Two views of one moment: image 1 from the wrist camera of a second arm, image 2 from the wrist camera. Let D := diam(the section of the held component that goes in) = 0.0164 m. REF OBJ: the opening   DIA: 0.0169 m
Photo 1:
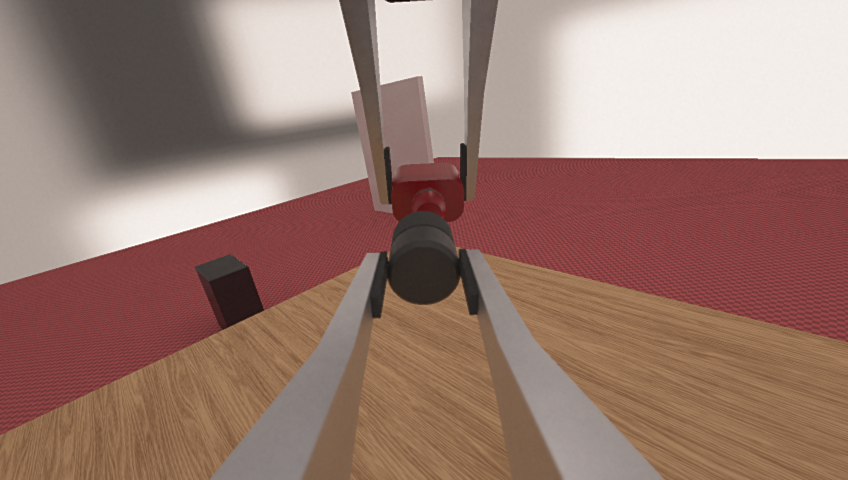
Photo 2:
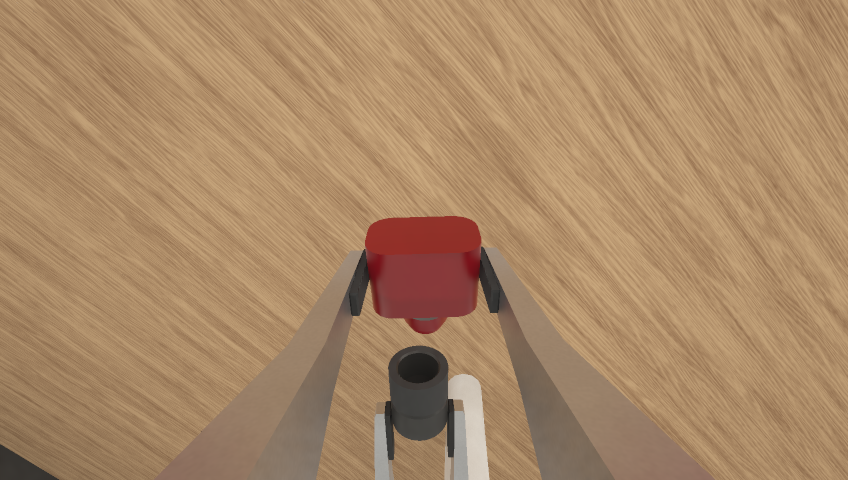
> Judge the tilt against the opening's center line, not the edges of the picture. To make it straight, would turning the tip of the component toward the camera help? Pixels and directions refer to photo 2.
Yes
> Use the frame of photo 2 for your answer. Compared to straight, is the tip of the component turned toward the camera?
No
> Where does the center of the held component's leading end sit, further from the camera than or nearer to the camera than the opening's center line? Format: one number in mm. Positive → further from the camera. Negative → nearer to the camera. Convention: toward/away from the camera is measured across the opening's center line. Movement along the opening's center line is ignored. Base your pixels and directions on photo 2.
-3
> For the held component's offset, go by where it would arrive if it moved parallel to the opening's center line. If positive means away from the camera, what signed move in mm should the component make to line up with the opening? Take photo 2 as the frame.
+3 mm
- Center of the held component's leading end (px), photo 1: (429, 214)
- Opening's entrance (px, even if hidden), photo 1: (422, 240)
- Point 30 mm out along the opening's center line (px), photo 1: (421, 215)
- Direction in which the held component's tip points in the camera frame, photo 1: [0.03, 0.51, -0.86]
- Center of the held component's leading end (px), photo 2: (425, 321)
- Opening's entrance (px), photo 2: (418, 366)
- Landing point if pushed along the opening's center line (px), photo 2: (426, 370)
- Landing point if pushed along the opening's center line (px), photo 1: (430, 233)
